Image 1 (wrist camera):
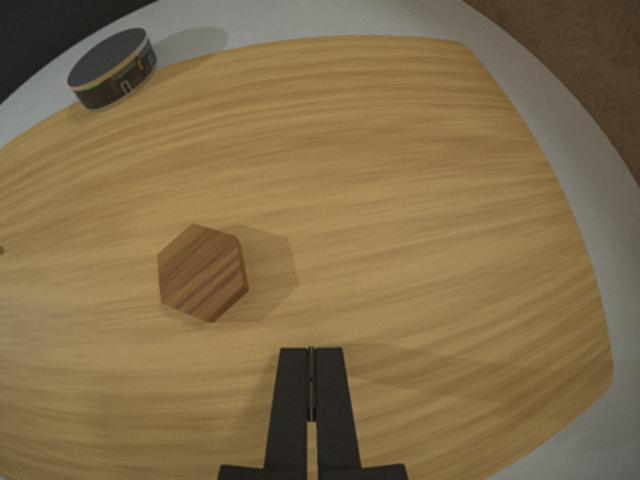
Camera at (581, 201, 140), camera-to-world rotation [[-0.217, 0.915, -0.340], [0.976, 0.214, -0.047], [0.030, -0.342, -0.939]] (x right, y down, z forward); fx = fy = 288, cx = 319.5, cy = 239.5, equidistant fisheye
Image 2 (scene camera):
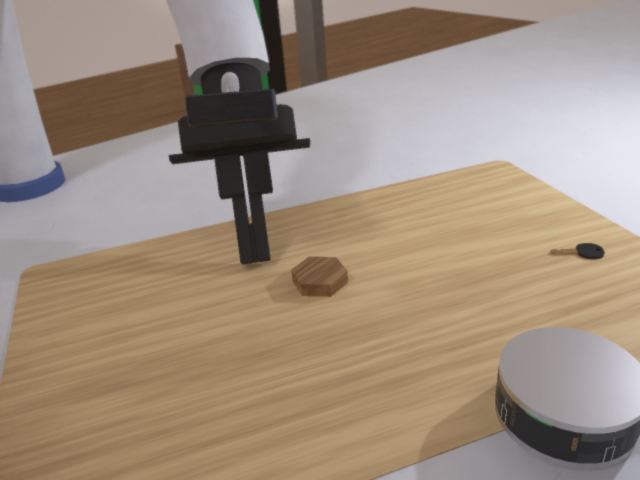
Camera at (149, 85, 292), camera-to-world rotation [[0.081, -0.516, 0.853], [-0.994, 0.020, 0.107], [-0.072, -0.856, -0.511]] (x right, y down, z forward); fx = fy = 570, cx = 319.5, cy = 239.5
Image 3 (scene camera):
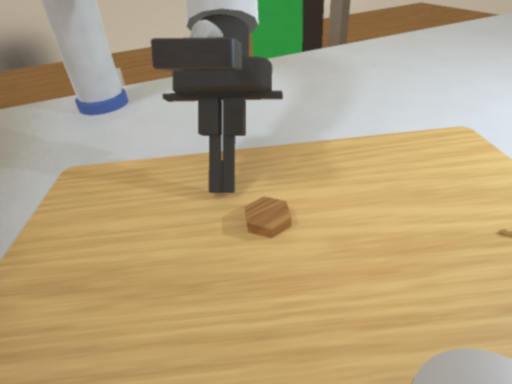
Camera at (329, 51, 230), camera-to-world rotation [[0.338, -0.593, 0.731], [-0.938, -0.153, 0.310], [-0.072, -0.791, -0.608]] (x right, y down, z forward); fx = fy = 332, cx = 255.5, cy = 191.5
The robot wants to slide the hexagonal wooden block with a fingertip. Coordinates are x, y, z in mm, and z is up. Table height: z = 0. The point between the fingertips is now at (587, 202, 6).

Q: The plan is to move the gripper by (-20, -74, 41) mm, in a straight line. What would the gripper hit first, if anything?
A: Nothing
